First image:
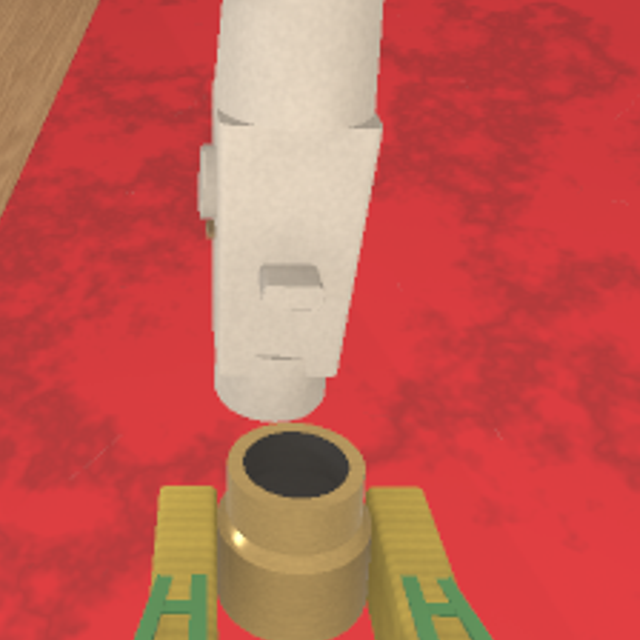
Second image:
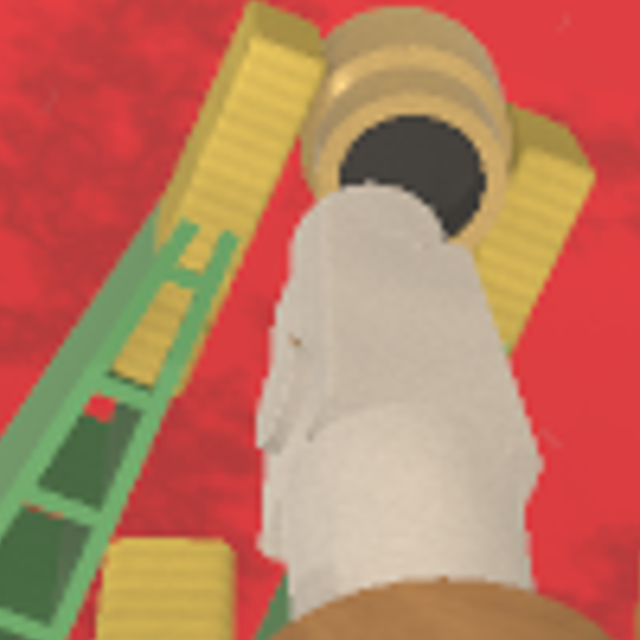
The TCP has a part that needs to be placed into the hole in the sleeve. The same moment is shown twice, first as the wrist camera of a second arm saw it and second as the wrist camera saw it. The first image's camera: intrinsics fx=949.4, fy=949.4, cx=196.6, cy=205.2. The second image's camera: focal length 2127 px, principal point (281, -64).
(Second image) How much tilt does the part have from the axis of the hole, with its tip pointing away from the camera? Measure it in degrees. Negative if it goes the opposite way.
-4
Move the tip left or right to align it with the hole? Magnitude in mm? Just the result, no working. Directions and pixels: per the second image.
Right, 5 mm
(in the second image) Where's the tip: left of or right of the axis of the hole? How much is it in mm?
Left, 5 mm
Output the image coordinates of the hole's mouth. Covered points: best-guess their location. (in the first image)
(296, 463)
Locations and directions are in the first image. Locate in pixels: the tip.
(268, 389)
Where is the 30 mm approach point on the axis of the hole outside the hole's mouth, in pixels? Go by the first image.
(304, 271)
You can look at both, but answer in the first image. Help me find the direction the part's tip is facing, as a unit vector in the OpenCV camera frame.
[-0.04, 0.90, 0.43]
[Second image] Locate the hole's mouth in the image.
(411, 183)
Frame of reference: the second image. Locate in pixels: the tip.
(368, 249)
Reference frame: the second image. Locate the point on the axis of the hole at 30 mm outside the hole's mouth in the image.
(432, 323)
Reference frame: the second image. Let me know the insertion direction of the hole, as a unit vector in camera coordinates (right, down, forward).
[0.00, -0.30, 0.95]
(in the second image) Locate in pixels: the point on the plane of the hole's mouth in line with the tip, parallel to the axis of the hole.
(362, 188)
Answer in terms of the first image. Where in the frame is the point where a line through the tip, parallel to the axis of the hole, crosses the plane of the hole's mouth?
(266, 474)
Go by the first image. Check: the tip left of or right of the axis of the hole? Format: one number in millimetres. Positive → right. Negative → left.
-4
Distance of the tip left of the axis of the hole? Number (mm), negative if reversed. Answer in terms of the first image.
4
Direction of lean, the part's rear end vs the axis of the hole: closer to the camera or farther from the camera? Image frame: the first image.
Closer
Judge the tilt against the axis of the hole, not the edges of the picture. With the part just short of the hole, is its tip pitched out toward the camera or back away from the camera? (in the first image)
Back away from the camera
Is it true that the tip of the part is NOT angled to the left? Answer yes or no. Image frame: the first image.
no
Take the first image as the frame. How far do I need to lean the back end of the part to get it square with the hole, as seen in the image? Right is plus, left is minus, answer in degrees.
-3°
